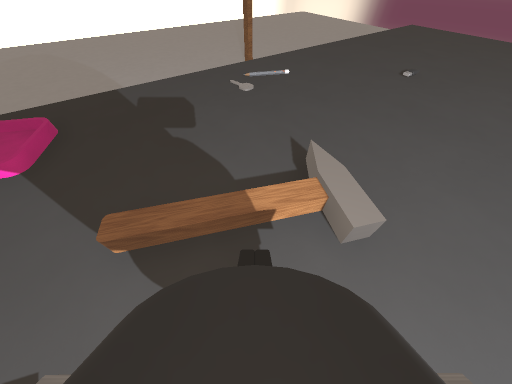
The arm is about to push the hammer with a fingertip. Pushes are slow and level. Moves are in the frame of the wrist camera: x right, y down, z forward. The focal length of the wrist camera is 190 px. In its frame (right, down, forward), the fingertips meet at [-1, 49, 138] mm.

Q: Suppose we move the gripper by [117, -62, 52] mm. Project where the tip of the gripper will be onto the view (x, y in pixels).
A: [372, 178]

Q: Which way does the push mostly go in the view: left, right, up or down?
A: right

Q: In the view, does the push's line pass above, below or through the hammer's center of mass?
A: Below it

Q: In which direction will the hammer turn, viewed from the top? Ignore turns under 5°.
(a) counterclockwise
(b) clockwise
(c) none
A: a

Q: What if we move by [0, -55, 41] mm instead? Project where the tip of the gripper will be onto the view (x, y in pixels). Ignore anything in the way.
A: [255, 185]
